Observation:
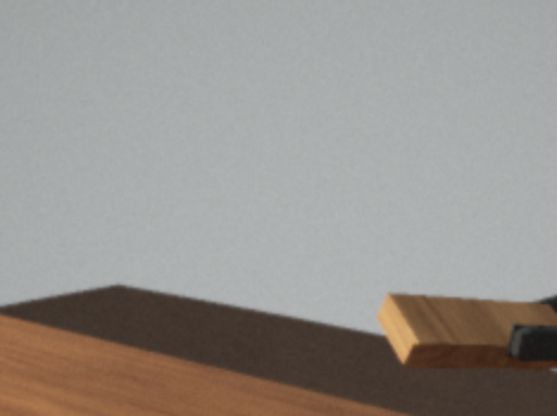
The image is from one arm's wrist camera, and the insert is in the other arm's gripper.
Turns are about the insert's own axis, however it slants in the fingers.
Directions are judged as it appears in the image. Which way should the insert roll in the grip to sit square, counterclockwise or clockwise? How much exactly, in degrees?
Counterclockwise, 26.1°
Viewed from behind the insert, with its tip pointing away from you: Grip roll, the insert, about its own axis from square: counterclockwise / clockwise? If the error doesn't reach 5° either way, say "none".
Counterclockwise
